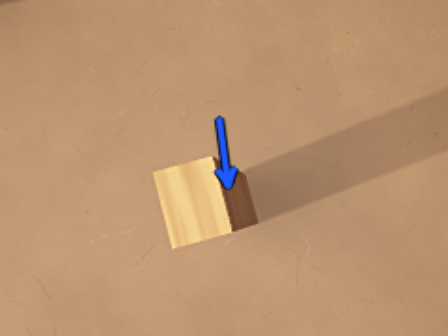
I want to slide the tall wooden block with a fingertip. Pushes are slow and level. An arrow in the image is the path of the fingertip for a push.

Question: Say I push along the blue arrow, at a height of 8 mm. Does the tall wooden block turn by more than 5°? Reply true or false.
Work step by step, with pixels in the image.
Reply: The push goes from (219, 119) to (228, 185).
In the image, it goes mostly down.
The center of mass is at (217, 203). Projected to the push's height, it's at (231, 204).
The push's line passes through the center of mass.
Pushing down, through the center of mass, slides it with almost no turn.
Answer: false
